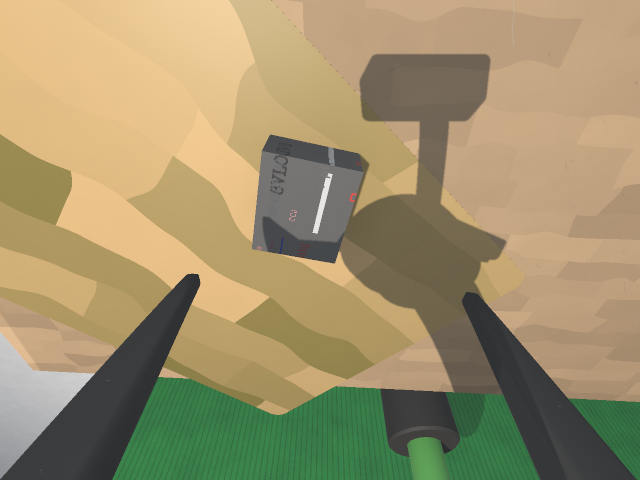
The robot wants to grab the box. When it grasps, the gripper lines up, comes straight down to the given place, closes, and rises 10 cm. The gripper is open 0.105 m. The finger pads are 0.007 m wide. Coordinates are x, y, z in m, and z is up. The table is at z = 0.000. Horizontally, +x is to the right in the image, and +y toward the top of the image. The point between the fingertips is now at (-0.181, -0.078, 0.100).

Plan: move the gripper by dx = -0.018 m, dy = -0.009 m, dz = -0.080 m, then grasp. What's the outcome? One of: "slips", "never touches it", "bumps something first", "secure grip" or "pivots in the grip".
secure grip

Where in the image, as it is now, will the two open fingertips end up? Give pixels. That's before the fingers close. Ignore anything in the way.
(218, 200) and (385, 212)

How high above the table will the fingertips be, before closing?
0.020 m
